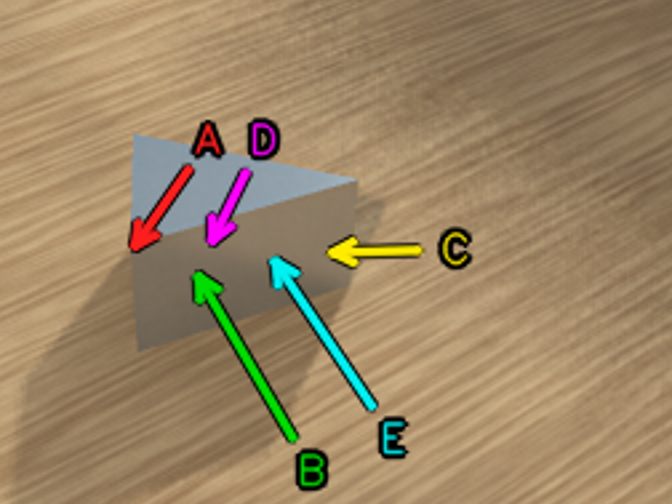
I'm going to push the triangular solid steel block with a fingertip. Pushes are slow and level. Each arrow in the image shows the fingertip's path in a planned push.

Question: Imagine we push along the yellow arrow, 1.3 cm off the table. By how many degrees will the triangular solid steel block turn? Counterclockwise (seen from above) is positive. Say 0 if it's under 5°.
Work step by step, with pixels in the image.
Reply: The push goes from (418, 250) to (332, 252).
In the image, it goes mostly left.
The center of mass is at (208, 238). Projected to the push's height, it's at (208, 256).
The push's line passes through the center of mass.
Pushing left, through the center of mass, slides it with almost no turn.
Answer: 0
